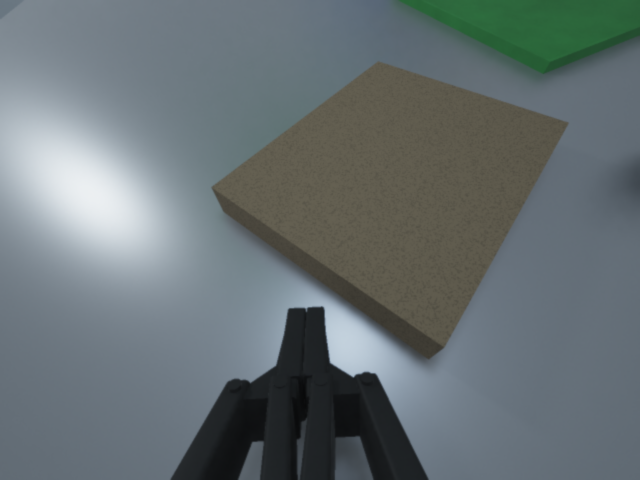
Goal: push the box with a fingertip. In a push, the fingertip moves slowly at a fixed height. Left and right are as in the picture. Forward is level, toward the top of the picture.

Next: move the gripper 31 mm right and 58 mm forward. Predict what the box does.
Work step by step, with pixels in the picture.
The push goes from (307, 326) to (362, 228).
In the picture, it goes mostly up.
The center of mass is at (396, 167).
The push's line passes through the center of mass.
Pushing up, through the center of mass, slides it with almost no turn.
Answer: It slides along with almost no turn.

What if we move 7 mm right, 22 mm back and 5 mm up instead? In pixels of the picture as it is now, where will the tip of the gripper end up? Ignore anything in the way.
(321, 372)

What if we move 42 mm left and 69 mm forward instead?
(243, 217)

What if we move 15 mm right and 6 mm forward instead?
(337, 313)
